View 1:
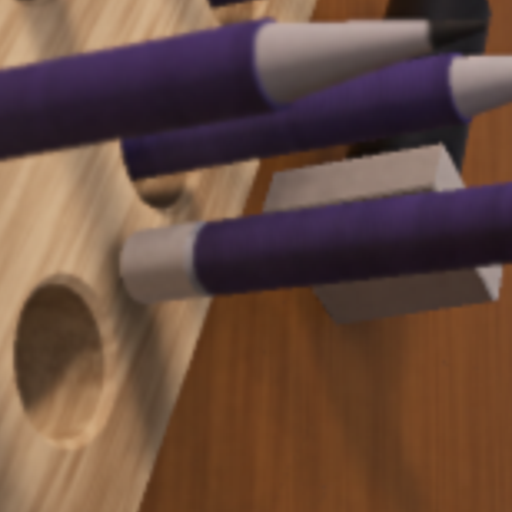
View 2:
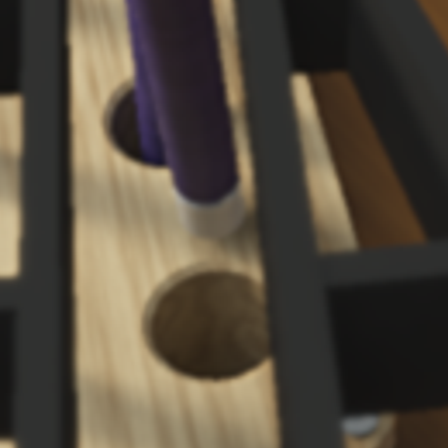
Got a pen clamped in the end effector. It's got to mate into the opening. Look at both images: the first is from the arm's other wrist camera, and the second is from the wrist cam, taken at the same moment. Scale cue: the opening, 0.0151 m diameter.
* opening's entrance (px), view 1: [68, 360]
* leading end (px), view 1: [137, 267]
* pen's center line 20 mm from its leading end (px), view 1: [303, 247]
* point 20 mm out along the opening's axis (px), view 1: [257, 331]
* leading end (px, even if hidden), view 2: [212, 214]
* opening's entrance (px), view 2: [216, 320]
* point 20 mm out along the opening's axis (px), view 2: [209, 221]
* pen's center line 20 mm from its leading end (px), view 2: [197, 129]
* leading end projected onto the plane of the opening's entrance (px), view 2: [213, 222]
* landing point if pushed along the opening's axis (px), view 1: [122, 269]
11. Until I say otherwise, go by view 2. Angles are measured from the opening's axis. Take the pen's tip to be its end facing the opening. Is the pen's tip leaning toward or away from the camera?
It's leaning away from the camera.
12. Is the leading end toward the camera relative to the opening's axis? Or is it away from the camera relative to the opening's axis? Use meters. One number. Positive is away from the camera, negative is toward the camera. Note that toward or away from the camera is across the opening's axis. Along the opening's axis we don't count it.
0.014
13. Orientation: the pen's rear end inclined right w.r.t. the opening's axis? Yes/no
no
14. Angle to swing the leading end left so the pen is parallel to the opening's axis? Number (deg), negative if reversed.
3
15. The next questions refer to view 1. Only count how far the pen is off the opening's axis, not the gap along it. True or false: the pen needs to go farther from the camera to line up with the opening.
False
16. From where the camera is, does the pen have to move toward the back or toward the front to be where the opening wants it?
front
